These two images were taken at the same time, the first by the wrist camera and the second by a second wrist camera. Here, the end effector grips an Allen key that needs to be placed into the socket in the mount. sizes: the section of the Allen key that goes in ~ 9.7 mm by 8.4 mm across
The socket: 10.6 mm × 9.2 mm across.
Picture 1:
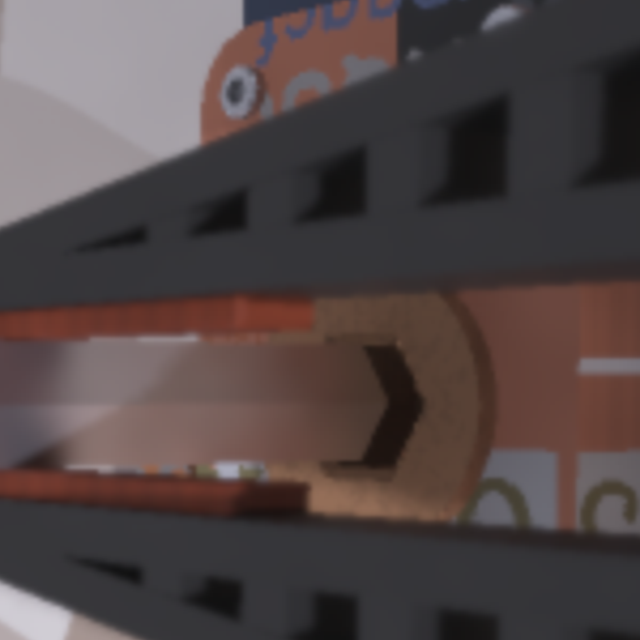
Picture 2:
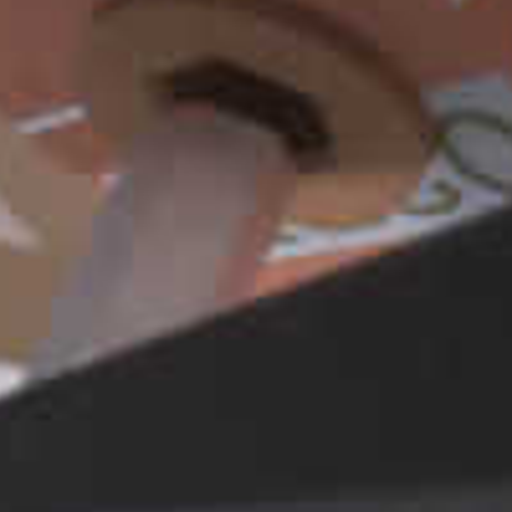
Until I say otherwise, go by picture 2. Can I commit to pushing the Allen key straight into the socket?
Yes. It's lined up and straight, so slide it straight in.
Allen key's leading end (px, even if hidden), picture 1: (342, 401)
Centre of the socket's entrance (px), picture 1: (358, 406)
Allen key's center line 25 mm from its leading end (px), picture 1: (72, 404)
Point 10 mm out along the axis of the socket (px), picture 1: (258, 406)
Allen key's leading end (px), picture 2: (225, 142)
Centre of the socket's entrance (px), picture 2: (241, 122)
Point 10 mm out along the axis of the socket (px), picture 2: (174, 266)
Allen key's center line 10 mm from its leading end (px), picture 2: (158, 288)
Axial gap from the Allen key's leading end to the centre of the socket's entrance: 1.7 mm
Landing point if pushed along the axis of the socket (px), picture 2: (237, 118)
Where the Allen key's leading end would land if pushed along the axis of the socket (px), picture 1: (358, 401)
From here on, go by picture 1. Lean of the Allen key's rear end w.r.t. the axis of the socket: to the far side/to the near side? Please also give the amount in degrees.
0 degrees
